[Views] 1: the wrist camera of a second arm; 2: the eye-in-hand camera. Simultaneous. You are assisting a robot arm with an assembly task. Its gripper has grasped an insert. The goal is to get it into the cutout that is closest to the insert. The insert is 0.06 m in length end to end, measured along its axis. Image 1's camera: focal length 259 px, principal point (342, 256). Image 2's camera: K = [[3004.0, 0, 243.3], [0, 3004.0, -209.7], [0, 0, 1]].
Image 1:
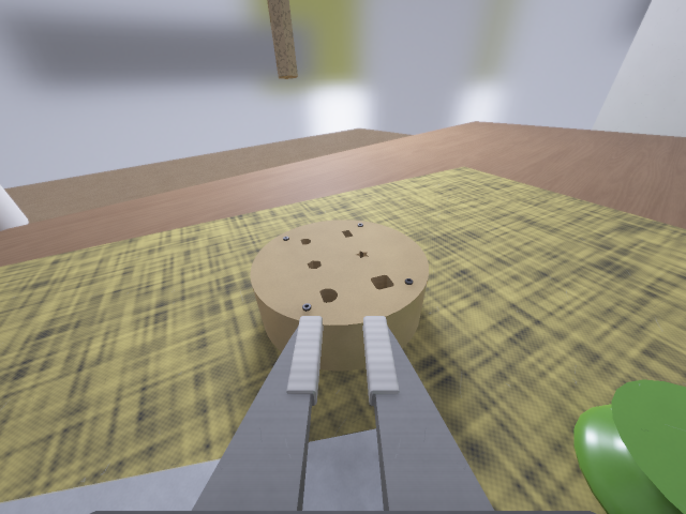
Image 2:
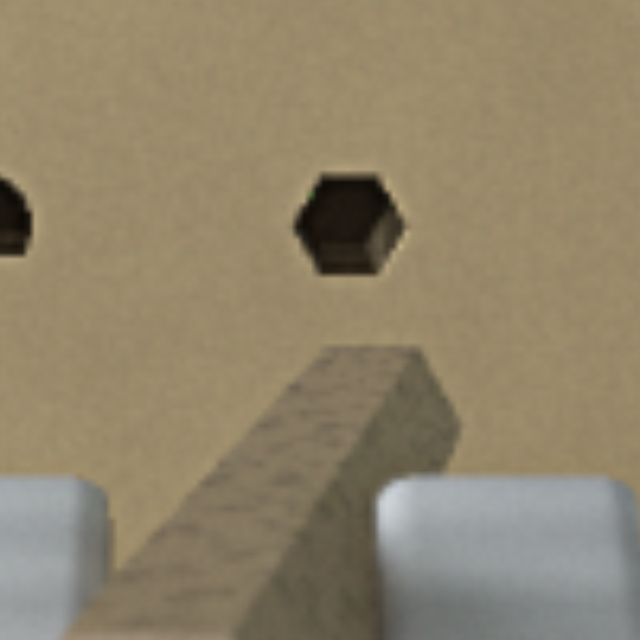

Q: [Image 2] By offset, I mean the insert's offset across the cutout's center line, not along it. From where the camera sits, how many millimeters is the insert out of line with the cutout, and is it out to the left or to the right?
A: 2 mm, to the left
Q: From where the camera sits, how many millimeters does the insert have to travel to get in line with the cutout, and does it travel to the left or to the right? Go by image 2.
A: 2 mm, to the right
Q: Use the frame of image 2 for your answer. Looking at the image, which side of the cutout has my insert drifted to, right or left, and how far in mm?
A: Left, 2 mm
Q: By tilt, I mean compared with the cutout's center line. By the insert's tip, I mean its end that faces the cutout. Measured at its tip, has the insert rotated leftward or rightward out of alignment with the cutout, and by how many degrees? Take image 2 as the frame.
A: Rightward, 7°
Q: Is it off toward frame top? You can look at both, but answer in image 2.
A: No
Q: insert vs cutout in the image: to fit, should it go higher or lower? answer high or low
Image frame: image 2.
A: high
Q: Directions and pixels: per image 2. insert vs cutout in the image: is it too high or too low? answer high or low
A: low
